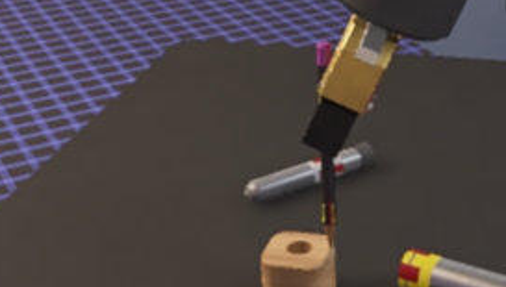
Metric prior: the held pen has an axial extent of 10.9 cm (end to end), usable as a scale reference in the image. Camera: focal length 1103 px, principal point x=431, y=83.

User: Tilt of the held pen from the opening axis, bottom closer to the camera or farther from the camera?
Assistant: Closer
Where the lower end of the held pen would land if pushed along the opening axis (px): x=330, y=249
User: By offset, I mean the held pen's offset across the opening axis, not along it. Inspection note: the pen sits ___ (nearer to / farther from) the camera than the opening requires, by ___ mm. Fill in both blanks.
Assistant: Nearer to, 3.3 mm
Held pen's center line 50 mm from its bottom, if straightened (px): x=326, y=161
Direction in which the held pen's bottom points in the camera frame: [0.00, 0.95, 0.33]
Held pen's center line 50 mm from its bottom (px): x=327, y=157
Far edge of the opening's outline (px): x=299, y=240
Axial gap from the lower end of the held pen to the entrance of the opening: 0.2 mm
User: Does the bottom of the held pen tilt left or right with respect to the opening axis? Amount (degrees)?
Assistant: 0°
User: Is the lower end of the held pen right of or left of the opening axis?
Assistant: Right
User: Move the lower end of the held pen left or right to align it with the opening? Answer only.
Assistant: Left
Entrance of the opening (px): x=299, y=247
